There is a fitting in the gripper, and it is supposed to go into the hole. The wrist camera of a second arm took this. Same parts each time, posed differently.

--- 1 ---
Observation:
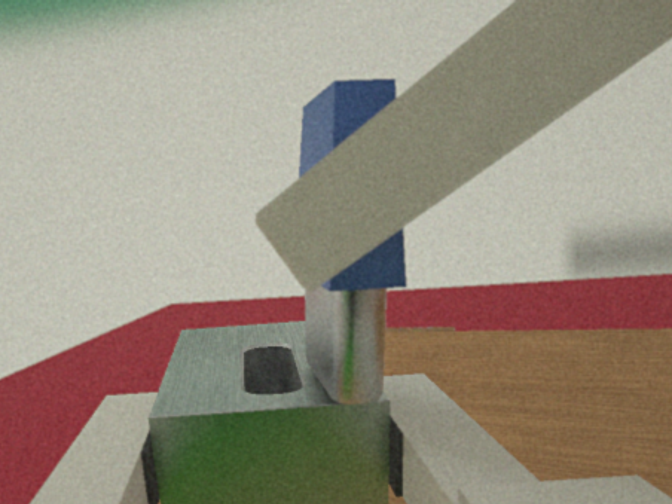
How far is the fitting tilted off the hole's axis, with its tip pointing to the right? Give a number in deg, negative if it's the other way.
-1.6
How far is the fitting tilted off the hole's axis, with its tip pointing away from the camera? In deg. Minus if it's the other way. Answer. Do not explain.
-1.9
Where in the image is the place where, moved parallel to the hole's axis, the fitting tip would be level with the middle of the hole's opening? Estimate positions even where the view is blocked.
x=340, y=384

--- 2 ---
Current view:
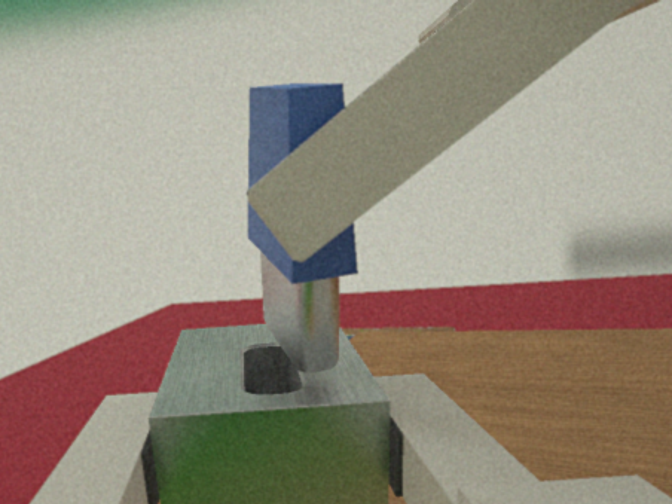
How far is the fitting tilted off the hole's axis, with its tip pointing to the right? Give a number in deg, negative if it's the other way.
-0.5
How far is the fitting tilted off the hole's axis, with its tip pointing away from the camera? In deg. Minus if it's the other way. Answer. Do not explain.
9.8
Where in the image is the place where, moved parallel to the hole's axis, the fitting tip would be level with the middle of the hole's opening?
x=299, y=362
